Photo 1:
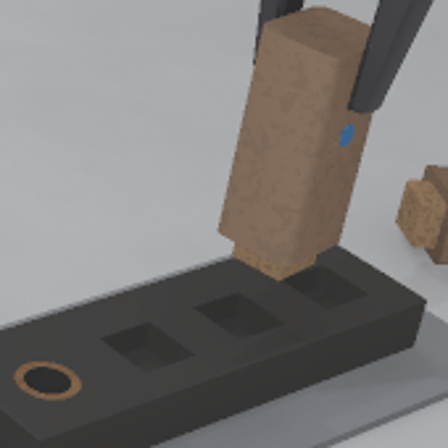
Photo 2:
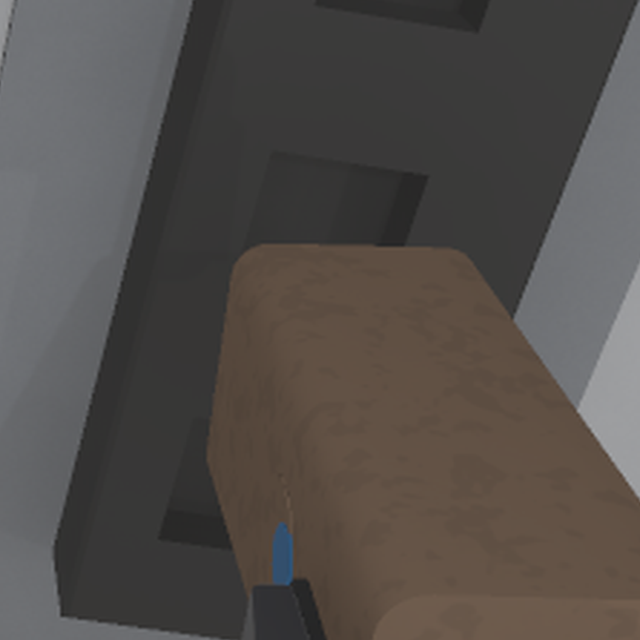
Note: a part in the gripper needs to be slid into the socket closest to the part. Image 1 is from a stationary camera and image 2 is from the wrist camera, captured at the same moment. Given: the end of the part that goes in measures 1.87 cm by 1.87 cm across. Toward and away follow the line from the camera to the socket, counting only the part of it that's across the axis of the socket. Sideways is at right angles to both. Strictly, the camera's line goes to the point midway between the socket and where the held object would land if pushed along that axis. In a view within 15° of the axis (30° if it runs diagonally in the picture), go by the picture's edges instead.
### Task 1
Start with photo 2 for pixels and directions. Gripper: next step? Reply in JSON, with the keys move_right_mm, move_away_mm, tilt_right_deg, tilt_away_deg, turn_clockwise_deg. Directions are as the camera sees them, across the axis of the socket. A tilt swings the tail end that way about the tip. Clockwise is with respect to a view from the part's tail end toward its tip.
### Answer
{"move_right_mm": 6.2, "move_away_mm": -0.8, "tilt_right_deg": 0, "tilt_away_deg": 0, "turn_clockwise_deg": 8}
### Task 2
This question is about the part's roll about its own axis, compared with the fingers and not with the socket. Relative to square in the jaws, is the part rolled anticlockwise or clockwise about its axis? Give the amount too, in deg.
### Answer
clockwise, 1 degree
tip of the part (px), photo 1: [272, 260]
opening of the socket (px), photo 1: [239, 315]
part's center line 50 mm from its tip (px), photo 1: [307, 119]
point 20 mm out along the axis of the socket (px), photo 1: [252, 262]
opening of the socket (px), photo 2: [326, 237]
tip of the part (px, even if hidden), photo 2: [320, 334]
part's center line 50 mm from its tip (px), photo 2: [425, 558]
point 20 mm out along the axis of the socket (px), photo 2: [361, 300]
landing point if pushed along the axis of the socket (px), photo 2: [286, 263]
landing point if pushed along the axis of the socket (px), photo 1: [258, 318]
